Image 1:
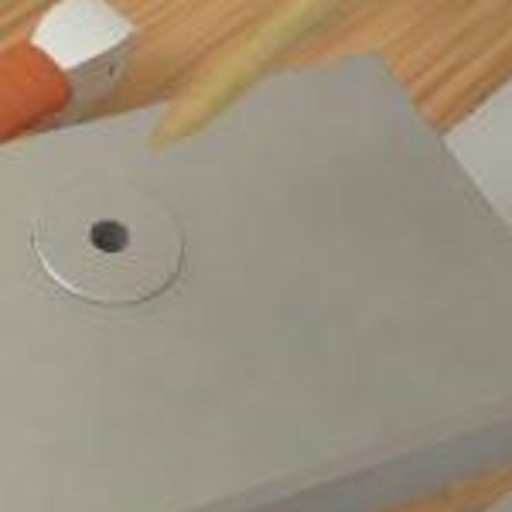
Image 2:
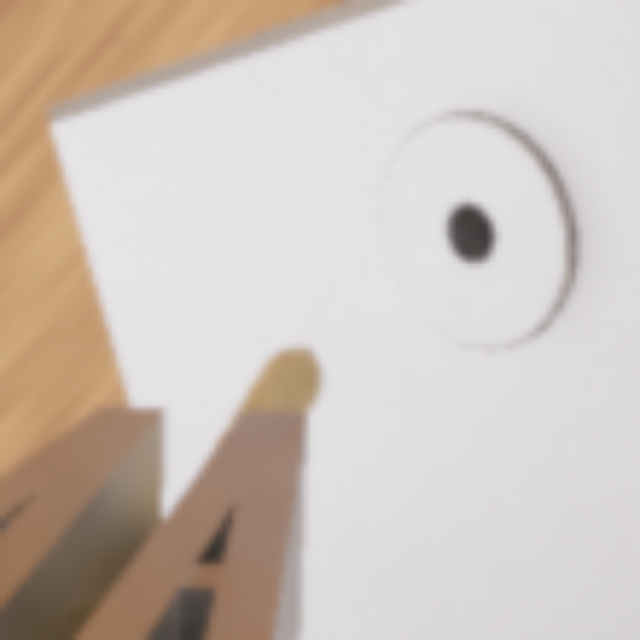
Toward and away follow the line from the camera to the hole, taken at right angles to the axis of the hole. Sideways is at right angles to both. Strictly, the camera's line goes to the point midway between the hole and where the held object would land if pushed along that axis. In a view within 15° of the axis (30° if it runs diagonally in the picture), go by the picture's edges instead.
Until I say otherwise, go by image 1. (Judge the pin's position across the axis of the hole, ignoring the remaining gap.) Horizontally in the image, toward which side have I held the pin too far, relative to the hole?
The right.

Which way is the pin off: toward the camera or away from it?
Toward the camera, 2.6 mm.

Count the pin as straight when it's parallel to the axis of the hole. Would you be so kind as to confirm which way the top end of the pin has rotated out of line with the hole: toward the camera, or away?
Away

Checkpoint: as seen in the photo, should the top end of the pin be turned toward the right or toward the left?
left

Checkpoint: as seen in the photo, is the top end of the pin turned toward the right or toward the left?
right

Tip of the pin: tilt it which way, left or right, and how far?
29° to the right
